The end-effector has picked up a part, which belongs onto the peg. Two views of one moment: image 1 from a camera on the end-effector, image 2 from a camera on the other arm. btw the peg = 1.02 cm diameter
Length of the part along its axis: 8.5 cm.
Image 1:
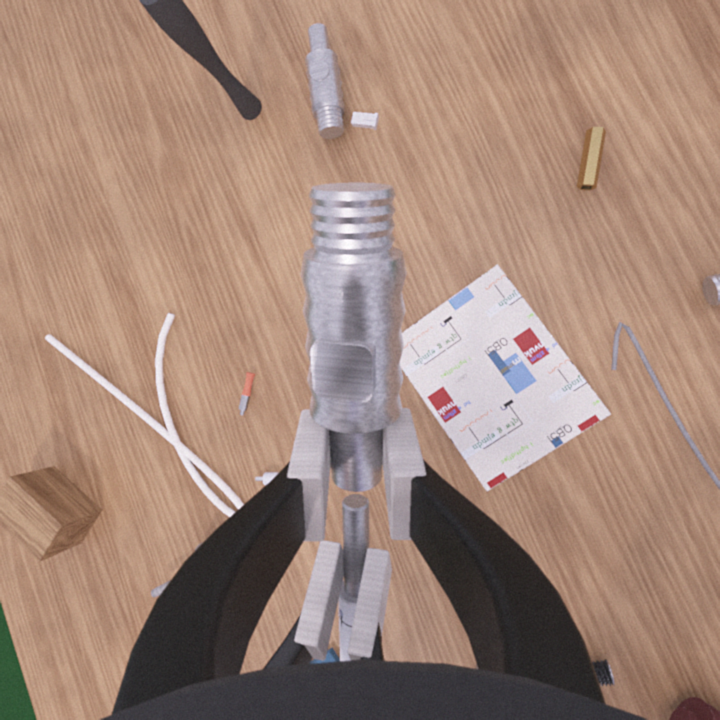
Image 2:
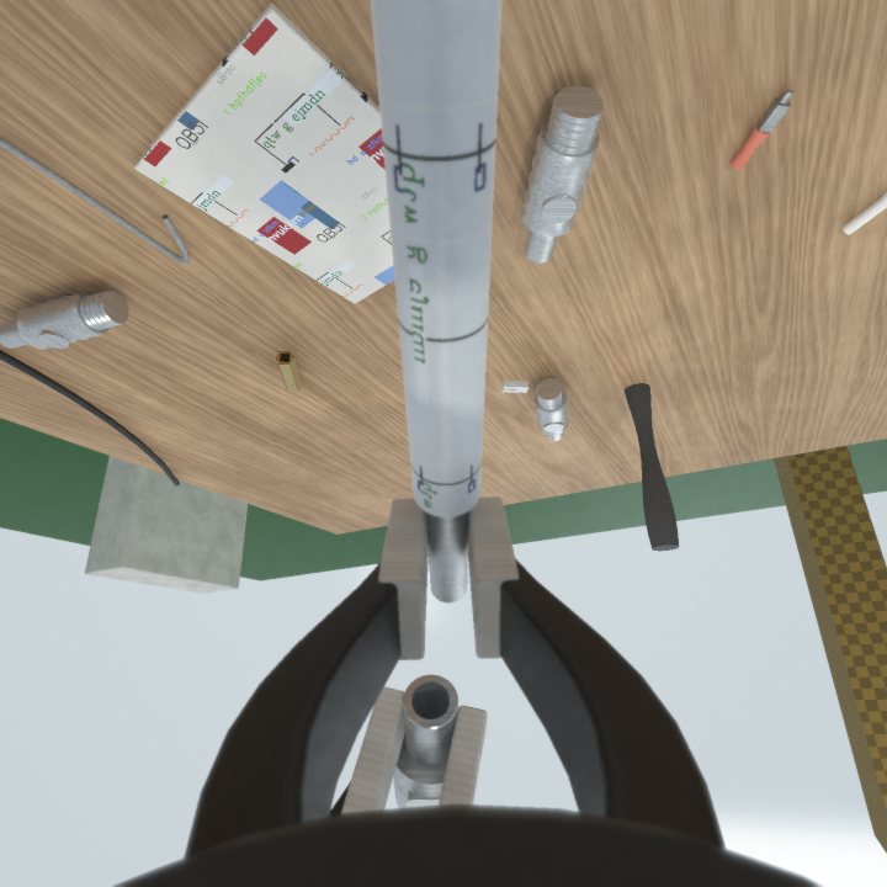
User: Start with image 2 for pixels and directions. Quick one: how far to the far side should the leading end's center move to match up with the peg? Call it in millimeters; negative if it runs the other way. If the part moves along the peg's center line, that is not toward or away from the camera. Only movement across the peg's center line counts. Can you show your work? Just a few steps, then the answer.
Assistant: Image 2: leading end at (430, 700), peg at (448, 587)
Image 1: leading end at (356, 474), peg at (355, 500)
Let g be the gap along the axis, d the offset away from image 2's camera, and s the offset to the right in image 2
s ≈ -6.7 mm
In image 2 it looks 31.2 mm out along the axis: 0.5 g - 0.86 d - 0.03 s = 31.2
In image 1 it looks 7.7 mm out along the axis: 0.81 g + 0.57 d + 0.17 s = 7.7
Solving: g = 25.7 mm, d = -21.1 mm
Final answer: 21.1

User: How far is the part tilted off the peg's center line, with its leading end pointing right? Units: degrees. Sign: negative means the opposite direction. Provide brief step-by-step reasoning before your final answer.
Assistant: Leading end at (430, 700)
50 mm back along its center line: (431, 771)
If it were straight, that would be at (435, 754)
The difference has a component of 4.1 px left
At about 2.91 px/mm, that's 4.1 / 2.91 = 1.4 mm
Its tail end leans asin(1.4 / 50) = 2° that way, so its leading end points right
Final answer: 2

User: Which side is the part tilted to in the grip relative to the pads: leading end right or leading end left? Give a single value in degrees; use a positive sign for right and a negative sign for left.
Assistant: 0

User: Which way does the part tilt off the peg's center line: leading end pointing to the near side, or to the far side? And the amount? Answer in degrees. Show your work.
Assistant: Leading end at (430, 700)
50 mm back along its center line: (431, 771)
If it were straight, that would be at (435, 754)
The difference has a component of 16.5 px to the near side
At about 3.18 px/mm, that's 16.5 / 3.18 = 5.2 mm
Its tail end leans asin(5.2 / 50) = 6° that way, so its leading end points to the far side
Final answer: 6 deg to the far side
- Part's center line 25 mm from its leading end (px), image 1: (355, 406)
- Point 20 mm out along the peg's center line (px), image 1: (354, 453)
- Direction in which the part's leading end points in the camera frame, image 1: [0.01, 0.90, 0.44]
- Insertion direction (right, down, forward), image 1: [0.01, 0.94, 0.34]
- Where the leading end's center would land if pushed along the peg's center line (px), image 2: (427, 662)
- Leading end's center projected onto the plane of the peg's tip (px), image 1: (357, 542)

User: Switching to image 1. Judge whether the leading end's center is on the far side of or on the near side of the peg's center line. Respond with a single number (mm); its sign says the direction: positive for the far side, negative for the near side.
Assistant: -22.0

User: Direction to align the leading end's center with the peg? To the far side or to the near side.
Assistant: Far side
